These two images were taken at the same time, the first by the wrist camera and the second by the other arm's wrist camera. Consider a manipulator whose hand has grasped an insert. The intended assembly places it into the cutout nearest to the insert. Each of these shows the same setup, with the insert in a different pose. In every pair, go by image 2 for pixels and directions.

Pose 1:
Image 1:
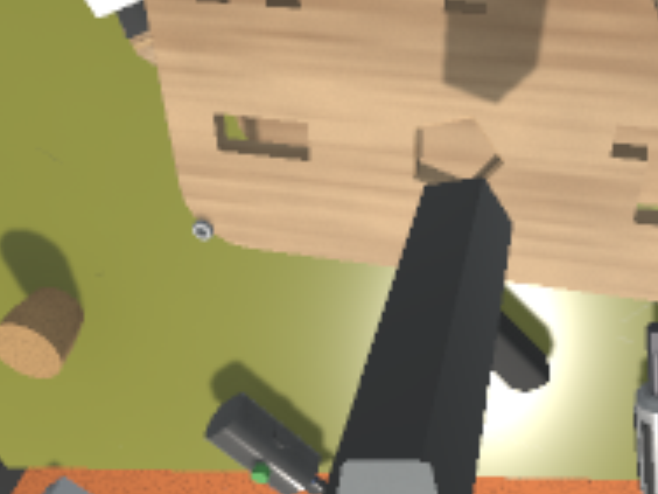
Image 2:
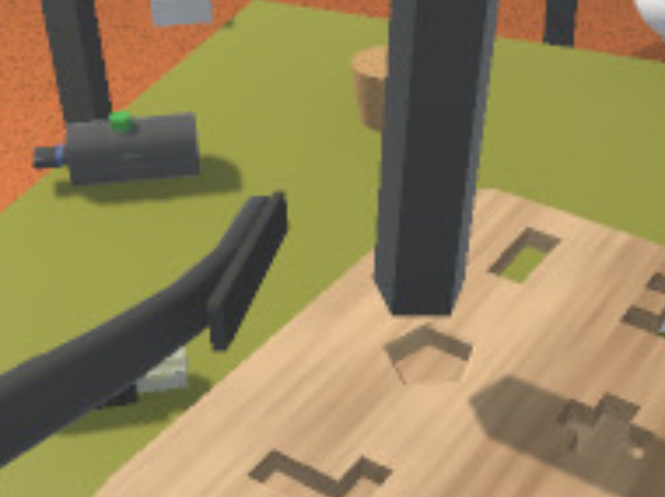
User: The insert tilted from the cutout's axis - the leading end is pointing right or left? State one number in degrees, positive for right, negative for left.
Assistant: -4

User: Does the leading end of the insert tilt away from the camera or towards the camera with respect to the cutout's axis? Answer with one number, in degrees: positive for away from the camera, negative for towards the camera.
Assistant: 2
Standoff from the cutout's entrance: 23.8 mm

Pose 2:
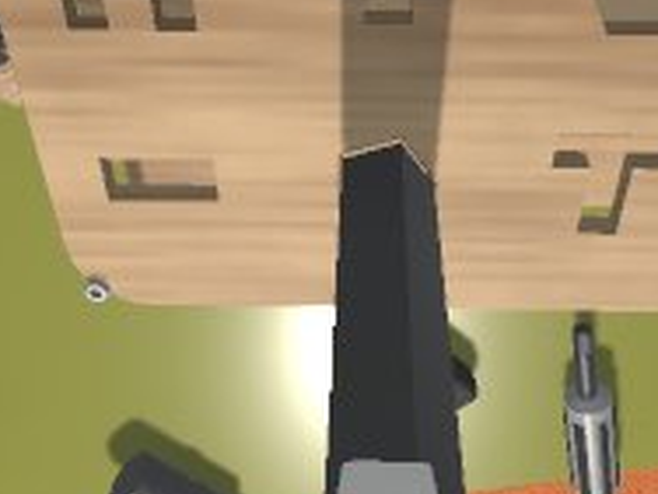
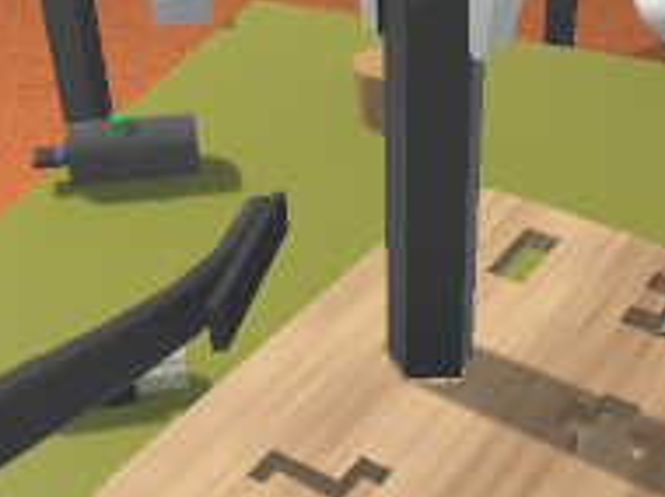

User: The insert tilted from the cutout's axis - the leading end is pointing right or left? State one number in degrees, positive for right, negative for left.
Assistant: 0

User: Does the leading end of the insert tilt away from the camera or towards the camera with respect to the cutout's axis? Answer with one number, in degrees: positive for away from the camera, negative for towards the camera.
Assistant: 0
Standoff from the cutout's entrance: 0.4 mm

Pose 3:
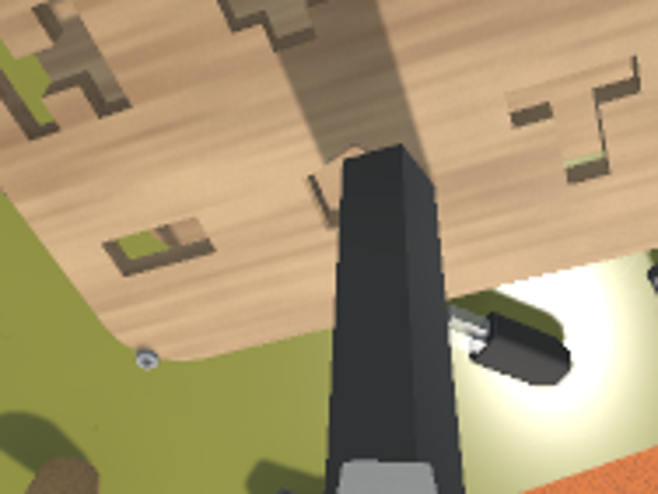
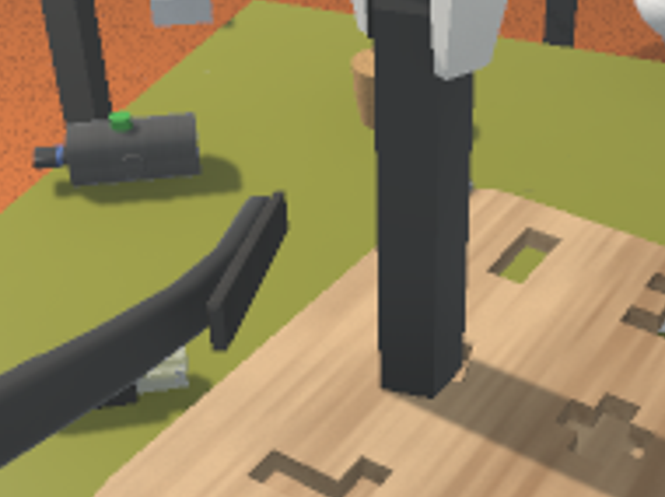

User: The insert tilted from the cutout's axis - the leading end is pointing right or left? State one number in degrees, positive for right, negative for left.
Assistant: 0

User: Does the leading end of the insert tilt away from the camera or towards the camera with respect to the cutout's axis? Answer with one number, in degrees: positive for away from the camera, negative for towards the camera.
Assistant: 0
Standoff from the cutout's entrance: 0.1 mm

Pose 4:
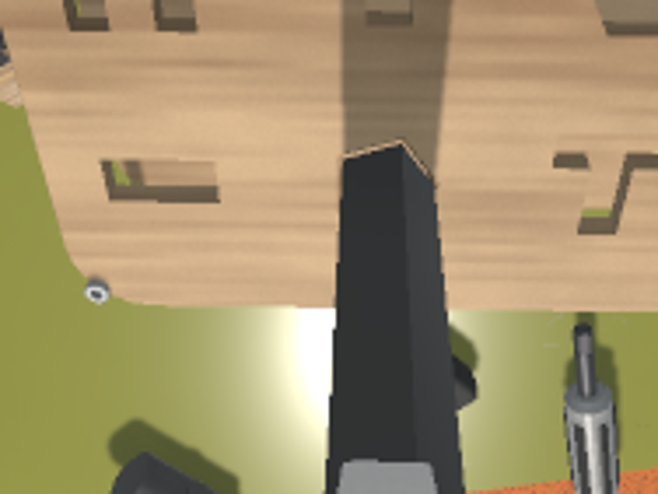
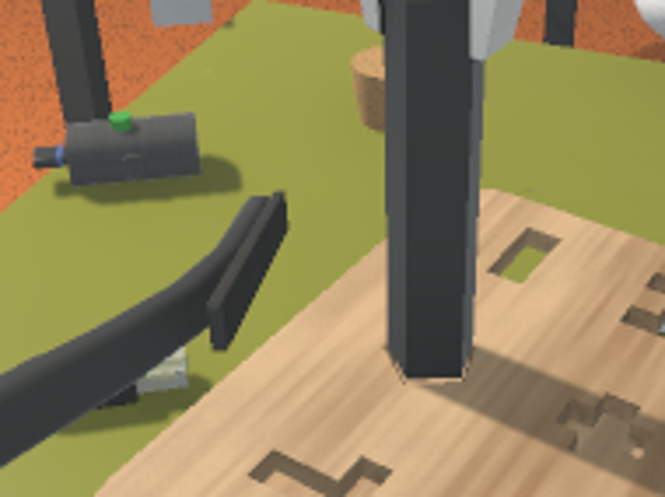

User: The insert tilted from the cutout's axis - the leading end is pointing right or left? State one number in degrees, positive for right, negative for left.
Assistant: 0

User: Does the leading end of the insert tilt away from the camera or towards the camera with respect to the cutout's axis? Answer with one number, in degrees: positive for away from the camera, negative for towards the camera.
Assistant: 0
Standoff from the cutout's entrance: 0.4 mm

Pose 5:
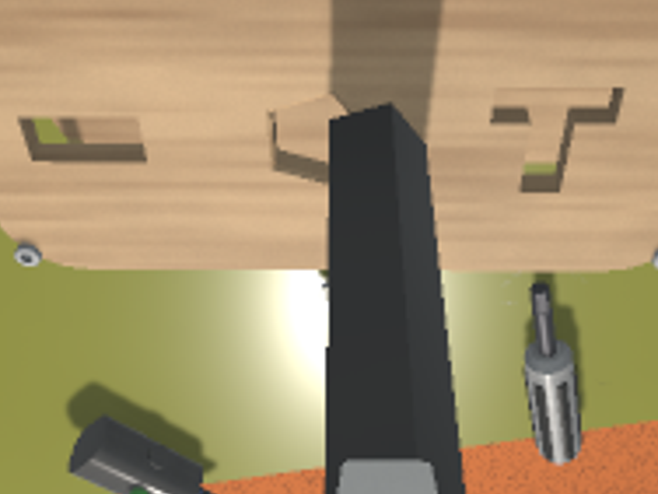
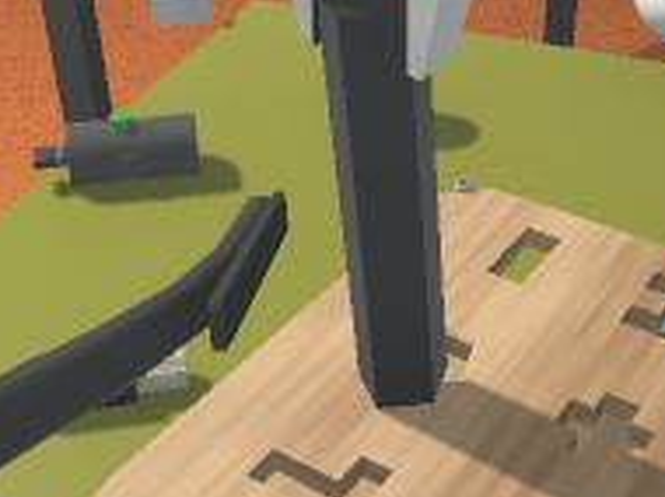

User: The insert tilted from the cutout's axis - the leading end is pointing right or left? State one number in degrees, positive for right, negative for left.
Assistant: 4

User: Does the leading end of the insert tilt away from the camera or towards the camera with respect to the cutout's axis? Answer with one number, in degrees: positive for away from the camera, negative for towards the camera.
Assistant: -1
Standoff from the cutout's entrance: 0.9 mm

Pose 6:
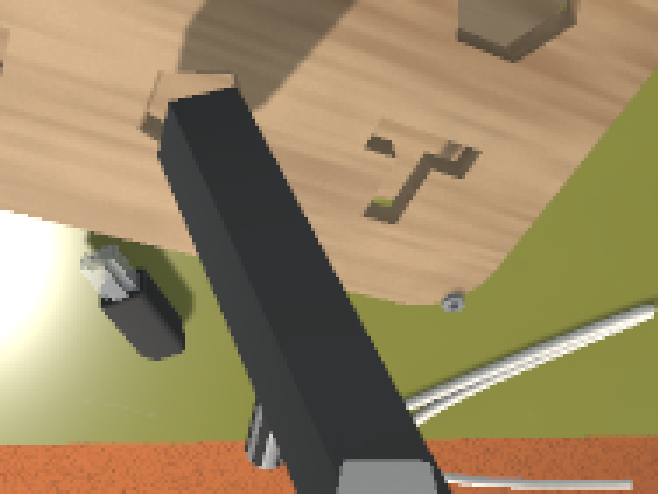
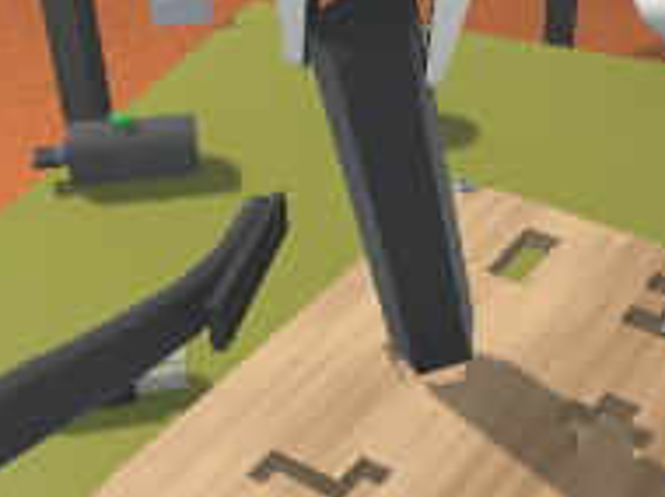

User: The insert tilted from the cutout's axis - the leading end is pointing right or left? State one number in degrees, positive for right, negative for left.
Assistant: 8

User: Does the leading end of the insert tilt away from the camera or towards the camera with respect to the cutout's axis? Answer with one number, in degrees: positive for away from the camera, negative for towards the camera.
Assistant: 14
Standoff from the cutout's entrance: 7.1 mm
